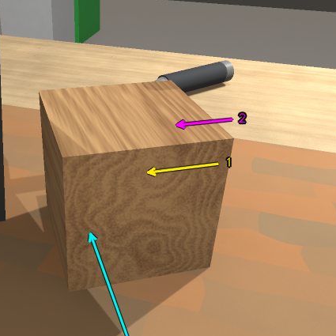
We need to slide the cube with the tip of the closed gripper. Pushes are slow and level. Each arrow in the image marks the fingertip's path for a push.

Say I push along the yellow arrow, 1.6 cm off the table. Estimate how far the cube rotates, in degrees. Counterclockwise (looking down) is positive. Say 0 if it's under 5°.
11
